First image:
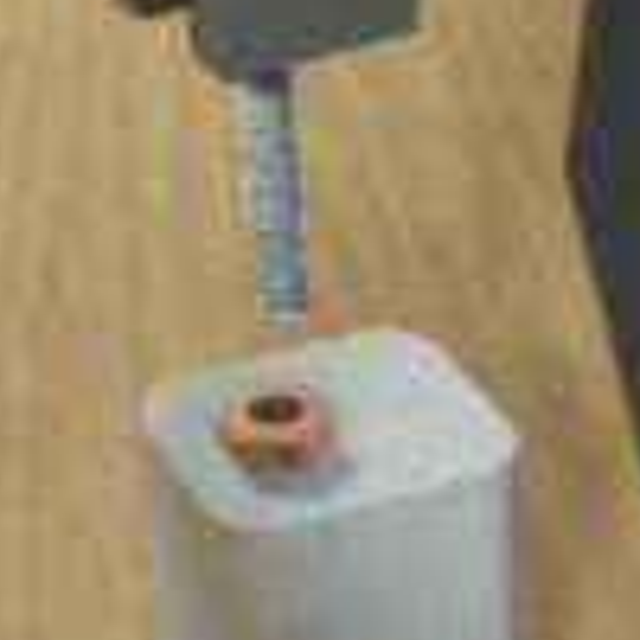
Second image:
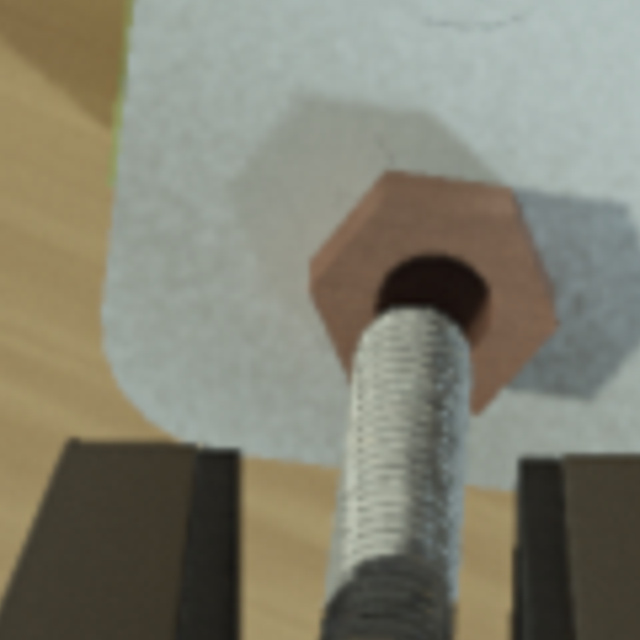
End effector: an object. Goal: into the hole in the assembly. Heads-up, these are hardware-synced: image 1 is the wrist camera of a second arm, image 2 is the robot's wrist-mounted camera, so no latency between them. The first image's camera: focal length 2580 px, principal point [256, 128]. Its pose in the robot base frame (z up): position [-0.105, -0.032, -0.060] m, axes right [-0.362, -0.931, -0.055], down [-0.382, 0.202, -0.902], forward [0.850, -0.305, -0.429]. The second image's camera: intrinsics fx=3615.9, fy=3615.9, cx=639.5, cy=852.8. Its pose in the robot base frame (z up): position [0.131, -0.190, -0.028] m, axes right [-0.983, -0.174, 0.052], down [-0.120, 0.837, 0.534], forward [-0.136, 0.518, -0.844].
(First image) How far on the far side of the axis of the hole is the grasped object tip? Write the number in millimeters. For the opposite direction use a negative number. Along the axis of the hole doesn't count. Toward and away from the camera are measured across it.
+1.9

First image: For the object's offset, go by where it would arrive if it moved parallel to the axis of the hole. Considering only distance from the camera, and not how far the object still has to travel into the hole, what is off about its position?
It is too far from the camera

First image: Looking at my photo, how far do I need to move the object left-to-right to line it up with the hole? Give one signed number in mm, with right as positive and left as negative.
-1.4 mm

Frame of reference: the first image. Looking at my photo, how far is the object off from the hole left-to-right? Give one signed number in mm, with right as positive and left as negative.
+1.4 mm

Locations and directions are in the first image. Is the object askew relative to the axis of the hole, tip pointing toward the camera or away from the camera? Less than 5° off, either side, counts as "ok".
ok

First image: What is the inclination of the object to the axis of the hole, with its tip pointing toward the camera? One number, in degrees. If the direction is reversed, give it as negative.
+2
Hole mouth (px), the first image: [275, 410]
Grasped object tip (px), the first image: [282, 309]
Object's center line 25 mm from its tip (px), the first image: [264, 93]
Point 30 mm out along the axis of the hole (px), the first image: [260, 161]
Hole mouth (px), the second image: [434, 308]
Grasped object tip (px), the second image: [413, 360]
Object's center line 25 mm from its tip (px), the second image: [391, 596]
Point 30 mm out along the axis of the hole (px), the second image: [436, 571]
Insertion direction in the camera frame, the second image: [-0.05, -0.53, 0.84]
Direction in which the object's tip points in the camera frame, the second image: [-0.01, -0.54, 0.84]
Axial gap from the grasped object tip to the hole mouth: 11.3 mm
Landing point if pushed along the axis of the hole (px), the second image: [414, 270]
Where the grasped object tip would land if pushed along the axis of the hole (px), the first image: [287, 400]
